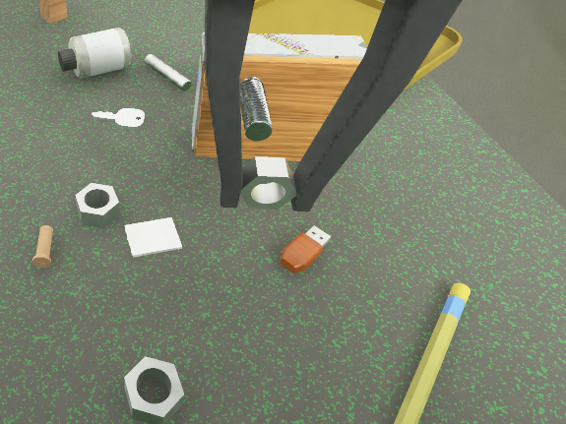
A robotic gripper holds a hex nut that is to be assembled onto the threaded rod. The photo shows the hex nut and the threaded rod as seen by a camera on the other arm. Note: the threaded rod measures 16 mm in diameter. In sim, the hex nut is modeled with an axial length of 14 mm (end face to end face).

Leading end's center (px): (265,173)
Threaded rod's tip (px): (258,131)
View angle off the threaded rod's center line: 42 degrees
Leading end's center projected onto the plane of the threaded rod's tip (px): (257,131)
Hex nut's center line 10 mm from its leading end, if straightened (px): (267,187)

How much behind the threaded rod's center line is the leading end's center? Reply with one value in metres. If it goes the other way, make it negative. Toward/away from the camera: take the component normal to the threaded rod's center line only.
-0.0008
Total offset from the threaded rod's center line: 0.0010 m
